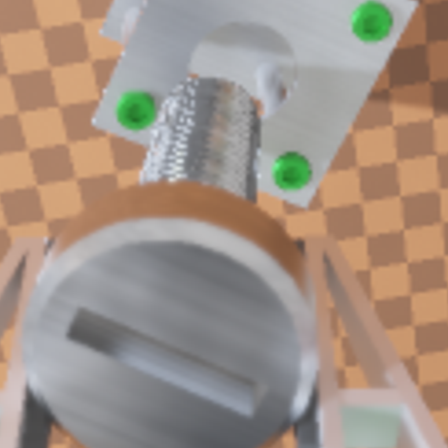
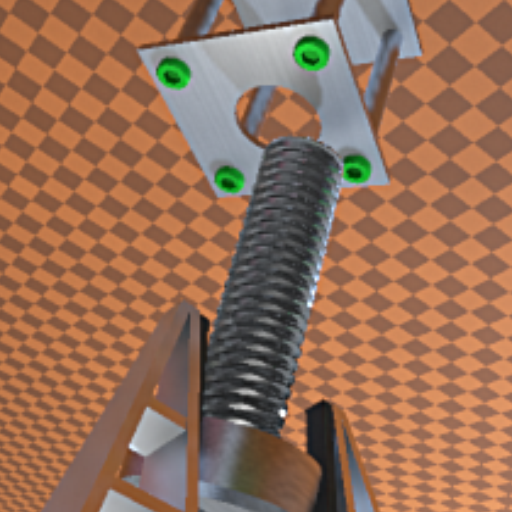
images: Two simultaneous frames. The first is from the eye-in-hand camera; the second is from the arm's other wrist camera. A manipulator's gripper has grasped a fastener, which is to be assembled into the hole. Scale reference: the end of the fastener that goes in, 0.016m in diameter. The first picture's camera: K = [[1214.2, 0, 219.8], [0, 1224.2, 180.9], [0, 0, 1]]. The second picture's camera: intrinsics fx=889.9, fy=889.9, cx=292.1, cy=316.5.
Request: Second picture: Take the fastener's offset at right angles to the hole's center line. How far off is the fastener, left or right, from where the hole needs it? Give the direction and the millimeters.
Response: 7.2 mm right
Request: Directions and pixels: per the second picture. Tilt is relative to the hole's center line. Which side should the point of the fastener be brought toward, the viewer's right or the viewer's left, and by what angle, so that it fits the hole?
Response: The viewer's right, 3°
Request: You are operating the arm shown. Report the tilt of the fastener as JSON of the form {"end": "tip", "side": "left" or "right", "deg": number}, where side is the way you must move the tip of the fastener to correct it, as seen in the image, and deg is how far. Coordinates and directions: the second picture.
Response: {"end": "tip", "side": "right", "deg": 3}
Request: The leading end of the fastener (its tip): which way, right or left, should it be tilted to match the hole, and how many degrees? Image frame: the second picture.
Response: Right, 3°
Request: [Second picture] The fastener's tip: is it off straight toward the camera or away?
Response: Toward, by 7°.
